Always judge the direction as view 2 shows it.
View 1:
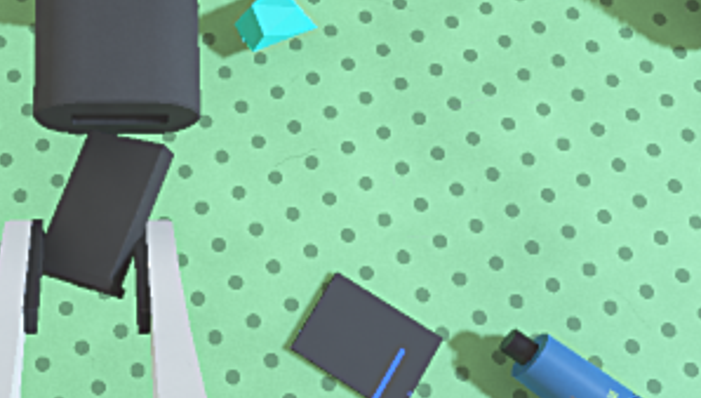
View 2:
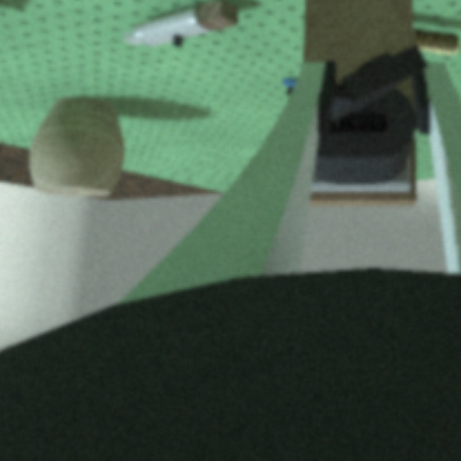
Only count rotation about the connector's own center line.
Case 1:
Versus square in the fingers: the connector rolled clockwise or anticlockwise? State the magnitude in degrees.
29° anticlockwise
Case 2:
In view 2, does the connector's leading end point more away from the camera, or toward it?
Away
